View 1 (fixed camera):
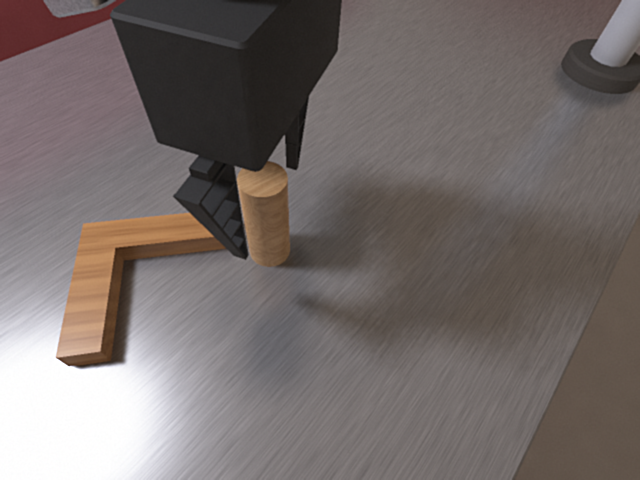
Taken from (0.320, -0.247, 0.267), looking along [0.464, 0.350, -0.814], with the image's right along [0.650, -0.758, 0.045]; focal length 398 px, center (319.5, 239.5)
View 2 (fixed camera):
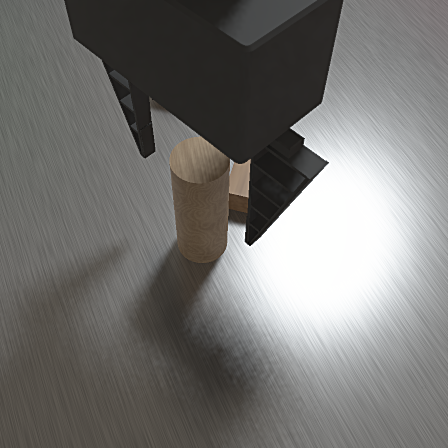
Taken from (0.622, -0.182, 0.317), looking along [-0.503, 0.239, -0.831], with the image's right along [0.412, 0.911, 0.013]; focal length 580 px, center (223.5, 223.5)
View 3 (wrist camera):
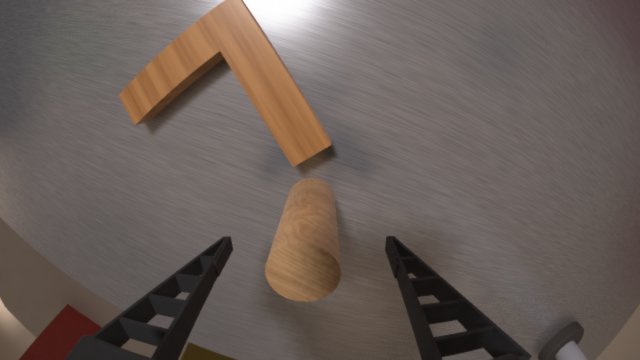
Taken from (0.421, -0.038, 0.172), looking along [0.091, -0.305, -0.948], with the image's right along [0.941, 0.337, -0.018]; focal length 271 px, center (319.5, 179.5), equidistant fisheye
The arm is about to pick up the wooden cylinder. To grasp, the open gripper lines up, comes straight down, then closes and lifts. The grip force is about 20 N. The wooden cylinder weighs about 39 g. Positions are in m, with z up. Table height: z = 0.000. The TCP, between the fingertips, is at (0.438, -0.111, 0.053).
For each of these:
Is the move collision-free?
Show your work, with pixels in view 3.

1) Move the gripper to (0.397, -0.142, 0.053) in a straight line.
Path of the gripper's tip: (307, 244) to (222, 263)
Height above the table: 0.053 m to 0.053 m
After 0.028 m, a finger hits the wooden cylinder at (334, 250).
Answer: No
